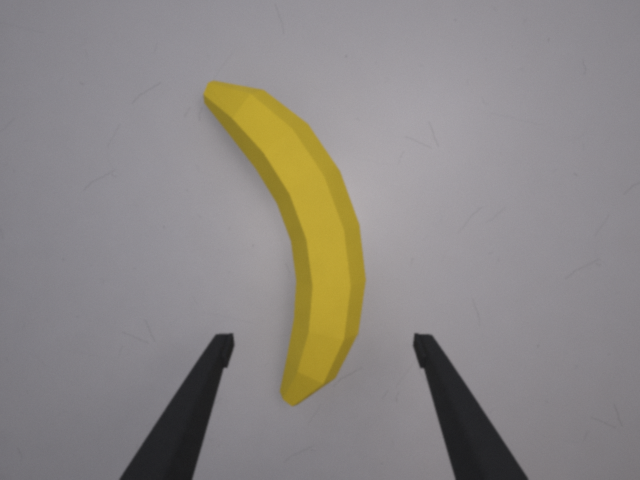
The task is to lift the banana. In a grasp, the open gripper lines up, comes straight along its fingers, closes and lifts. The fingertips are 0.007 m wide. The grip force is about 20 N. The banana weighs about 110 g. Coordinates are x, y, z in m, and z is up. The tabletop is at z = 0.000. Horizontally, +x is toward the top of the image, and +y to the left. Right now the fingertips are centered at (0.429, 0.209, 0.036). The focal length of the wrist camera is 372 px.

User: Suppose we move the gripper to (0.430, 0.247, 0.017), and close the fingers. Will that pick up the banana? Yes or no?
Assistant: No

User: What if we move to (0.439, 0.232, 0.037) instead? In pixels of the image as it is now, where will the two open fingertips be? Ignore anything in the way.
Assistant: (183, 319) and (364, 319)

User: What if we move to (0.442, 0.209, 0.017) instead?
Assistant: (242, 300) and (405, 301)

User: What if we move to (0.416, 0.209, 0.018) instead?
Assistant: (243, 350) and (404, 351)

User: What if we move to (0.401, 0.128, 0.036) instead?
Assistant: (408, 398) and (586, 398)
